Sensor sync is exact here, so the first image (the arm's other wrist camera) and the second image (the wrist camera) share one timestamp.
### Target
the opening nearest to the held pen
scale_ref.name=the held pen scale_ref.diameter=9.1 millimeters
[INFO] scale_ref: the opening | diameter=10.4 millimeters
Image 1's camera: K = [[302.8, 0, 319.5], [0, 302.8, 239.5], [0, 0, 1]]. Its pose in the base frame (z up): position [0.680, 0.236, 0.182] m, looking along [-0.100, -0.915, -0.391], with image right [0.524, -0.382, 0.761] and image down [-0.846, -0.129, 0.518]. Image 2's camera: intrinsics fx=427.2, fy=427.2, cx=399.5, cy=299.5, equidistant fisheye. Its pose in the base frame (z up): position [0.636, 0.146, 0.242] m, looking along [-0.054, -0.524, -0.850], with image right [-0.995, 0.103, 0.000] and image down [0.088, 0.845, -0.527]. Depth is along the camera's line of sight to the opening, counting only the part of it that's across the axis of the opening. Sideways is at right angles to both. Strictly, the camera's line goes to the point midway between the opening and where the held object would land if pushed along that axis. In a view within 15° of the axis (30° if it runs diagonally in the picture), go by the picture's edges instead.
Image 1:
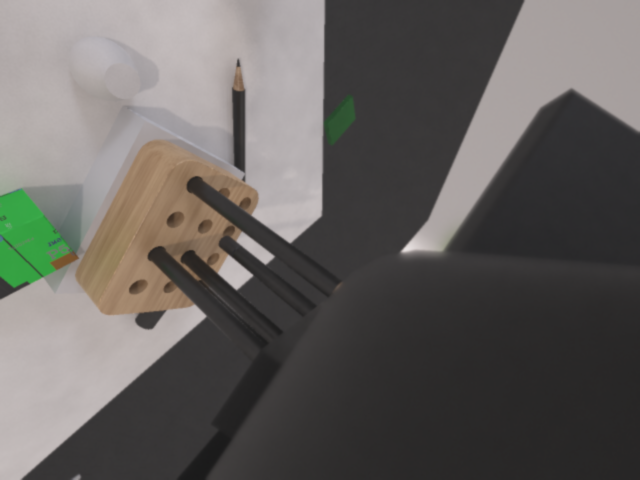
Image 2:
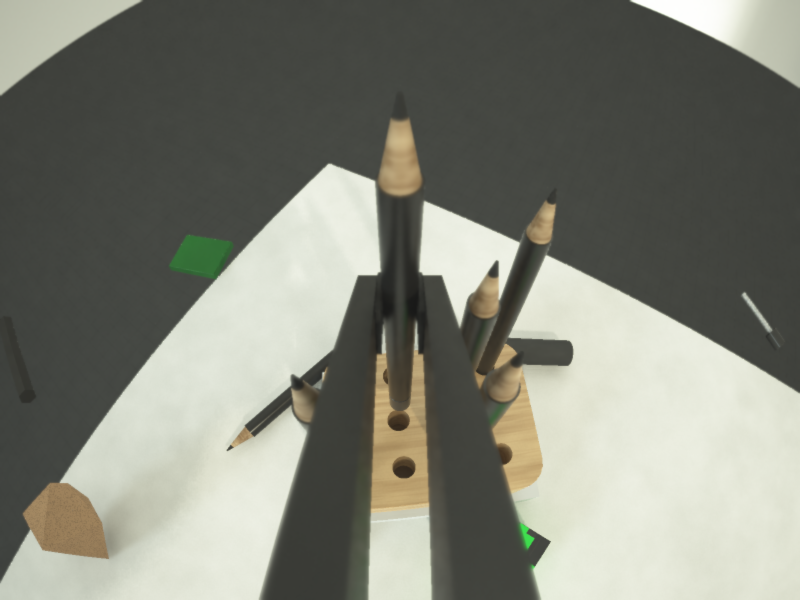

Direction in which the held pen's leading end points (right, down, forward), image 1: [-0.76, -0.52, 0.39]
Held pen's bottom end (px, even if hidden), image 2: (400, 401)
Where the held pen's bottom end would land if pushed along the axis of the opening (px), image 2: (400, 411)
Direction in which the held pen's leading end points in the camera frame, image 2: [0.00, 0.53, 0.85]
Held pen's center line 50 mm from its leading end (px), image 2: (400, 354)
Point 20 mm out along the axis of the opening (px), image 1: (225, 243)
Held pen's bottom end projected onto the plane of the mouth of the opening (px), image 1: (209, 229)
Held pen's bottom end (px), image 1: (223, 240)
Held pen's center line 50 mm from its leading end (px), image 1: (281, 288)
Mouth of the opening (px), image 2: (398, 420)
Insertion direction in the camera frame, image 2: [0.00, 0.53, 0.85]
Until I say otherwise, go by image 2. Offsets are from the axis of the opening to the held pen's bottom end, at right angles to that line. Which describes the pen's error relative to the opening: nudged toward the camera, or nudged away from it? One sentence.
It's nudged away from the camera.
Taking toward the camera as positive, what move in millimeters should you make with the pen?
4 mm
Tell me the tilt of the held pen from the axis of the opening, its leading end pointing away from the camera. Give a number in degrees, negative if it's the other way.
0
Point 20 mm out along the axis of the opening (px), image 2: (398, 407)
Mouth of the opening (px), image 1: (205, 226)
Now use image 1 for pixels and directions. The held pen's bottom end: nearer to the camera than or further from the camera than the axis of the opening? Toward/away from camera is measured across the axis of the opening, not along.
Further
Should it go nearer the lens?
Yes
